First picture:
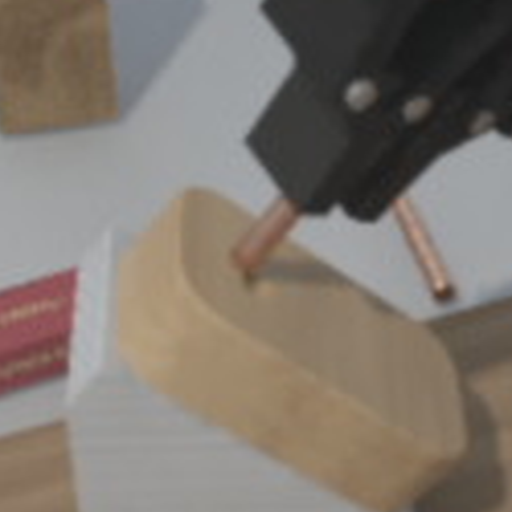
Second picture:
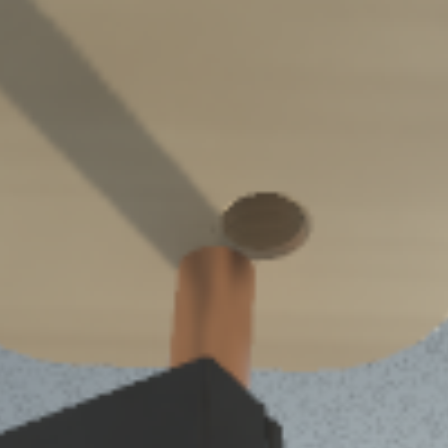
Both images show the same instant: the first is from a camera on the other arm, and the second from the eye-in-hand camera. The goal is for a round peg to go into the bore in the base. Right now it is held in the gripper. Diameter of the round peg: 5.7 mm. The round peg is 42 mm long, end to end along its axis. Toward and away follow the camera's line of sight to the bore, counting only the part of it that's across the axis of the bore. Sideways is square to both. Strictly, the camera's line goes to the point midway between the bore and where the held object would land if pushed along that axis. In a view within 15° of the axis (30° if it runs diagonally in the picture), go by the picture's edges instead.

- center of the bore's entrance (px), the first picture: [257, 287]
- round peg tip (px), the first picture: [240, 264]
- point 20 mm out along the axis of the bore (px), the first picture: [328, 210]
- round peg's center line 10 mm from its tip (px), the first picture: [275, 223]
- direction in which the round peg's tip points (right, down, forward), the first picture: [-0.62, 0.64, 0.46]
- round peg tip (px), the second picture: [217, 268]
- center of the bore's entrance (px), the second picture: [263, 227]
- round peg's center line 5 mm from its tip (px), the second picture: [213, 320]
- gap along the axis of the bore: 0.4 mm
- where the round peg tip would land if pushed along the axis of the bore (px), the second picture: [216, 264]
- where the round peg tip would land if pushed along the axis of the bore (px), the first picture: [239, 266]
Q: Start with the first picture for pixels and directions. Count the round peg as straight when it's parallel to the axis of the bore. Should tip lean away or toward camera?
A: away
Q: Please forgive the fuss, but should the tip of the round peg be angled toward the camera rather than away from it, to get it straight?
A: No
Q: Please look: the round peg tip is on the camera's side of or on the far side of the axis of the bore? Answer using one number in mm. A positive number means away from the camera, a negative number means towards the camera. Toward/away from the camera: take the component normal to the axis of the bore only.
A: +1.0
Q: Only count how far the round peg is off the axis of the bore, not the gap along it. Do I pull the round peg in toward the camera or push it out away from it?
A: Pull it in toward the camera, 1.0 mm.
